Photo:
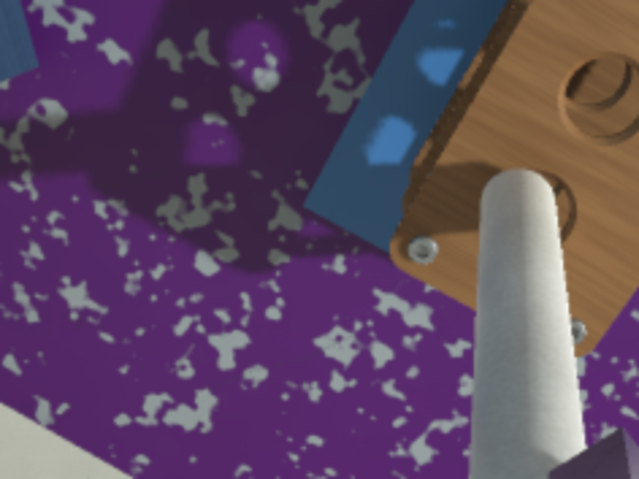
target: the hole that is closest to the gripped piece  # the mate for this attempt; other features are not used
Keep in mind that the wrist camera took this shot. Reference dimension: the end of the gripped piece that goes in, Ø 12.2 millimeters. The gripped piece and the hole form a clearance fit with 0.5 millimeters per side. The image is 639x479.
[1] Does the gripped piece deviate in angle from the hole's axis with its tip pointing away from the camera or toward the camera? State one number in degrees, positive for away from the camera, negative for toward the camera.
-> -6
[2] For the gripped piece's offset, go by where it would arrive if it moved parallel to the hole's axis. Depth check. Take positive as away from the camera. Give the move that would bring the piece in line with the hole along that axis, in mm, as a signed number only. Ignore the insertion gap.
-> +3
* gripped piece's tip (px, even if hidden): (517, 201)
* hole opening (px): (531, 212)
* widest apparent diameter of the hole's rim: 77 px
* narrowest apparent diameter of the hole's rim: 73 px
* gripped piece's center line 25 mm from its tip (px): (520, 272)
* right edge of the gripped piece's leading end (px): (550, 197)
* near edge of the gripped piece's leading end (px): (514, 170)
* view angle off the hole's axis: 19°
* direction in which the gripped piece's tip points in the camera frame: [0.03, -0.49, 0.87]
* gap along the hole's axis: 3 mm
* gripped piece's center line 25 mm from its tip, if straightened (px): (522, 256)
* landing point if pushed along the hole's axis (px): (517, 194)
